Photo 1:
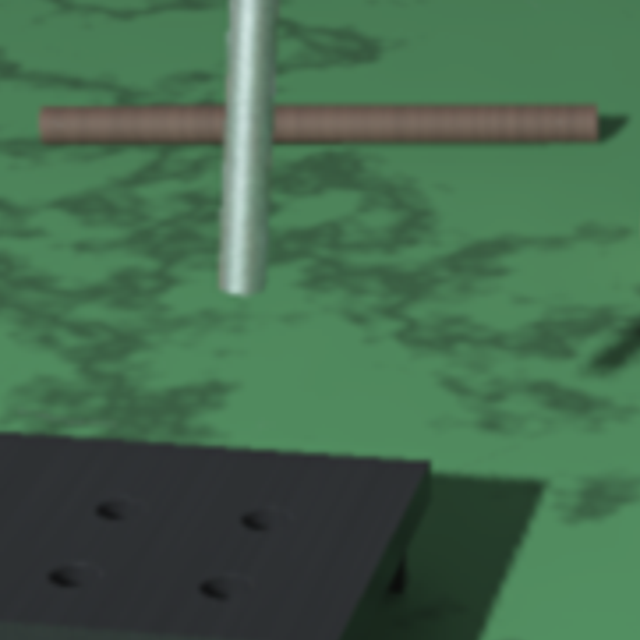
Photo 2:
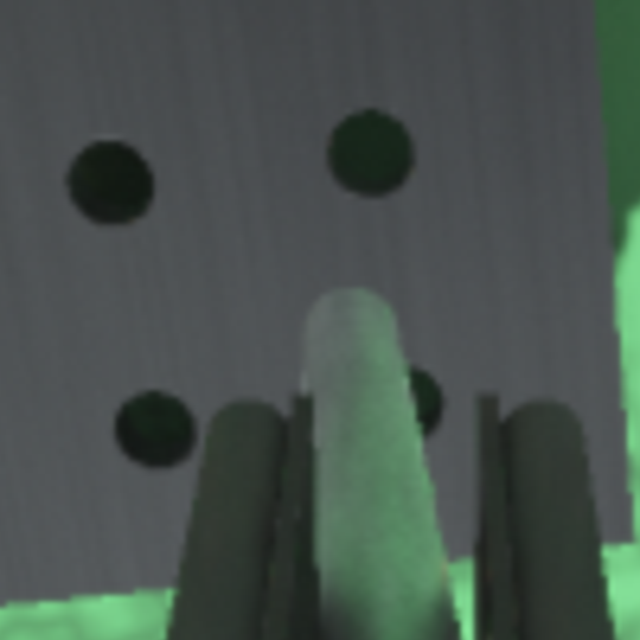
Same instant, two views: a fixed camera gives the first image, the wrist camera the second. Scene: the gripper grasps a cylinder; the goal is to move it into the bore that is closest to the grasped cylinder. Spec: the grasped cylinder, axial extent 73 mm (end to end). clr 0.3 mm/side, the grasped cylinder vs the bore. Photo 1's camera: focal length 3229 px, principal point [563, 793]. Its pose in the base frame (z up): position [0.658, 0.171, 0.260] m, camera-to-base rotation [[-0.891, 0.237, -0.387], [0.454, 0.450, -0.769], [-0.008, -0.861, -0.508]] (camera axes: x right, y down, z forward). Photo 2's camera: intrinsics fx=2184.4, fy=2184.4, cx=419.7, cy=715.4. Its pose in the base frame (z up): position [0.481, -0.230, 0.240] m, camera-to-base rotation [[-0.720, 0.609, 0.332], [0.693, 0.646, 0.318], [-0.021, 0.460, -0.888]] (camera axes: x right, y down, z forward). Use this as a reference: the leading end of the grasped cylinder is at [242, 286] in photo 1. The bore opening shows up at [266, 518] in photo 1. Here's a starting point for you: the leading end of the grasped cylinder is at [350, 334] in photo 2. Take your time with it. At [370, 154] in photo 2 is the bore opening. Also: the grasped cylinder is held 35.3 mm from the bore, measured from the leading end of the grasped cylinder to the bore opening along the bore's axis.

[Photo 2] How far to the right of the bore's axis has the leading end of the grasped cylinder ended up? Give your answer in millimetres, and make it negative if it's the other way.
0.1
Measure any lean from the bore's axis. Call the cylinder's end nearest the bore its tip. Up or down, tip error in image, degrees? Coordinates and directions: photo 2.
Down 4°
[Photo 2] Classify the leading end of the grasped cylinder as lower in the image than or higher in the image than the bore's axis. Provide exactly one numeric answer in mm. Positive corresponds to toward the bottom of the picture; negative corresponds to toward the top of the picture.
3.5
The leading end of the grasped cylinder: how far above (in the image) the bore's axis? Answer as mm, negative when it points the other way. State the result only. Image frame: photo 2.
-3.5
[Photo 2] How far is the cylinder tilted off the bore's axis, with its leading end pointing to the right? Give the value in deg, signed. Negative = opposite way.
-5
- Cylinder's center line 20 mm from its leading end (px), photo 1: [248, 137]
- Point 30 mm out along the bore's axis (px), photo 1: [253, 314]
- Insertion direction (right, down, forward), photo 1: [0.01, 0.86, 0.51]
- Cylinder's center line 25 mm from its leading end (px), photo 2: [364, 442]
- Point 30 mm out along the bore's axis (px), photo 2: [352, 258]
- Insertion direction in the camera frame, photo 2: [0.02, -0.46, 0.89]
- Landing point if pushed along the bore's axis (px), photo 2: [372, 198]
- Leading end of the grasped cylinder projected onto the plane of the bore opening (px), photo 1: [257, 529]
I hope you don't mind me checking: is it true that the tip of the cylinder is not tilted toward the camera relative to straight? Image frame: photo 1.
No
